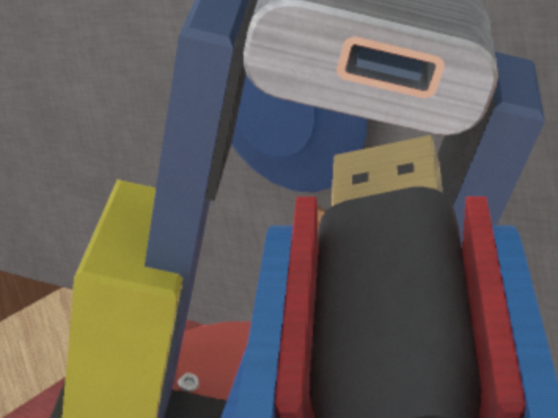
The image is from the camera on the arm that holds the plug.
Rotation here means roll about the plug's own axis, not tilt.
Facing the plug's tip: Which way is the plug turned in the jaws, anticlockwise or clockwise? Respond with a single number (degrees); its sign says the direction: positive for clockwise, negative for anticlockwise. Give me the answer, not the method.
15
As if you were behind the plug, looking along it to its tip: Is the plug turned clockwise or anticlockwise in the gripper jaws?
Anticlockwise
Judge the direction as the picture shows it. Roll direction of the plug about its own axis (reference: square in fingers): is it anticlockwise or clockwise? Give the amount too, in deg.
15 degrees anticlockwise
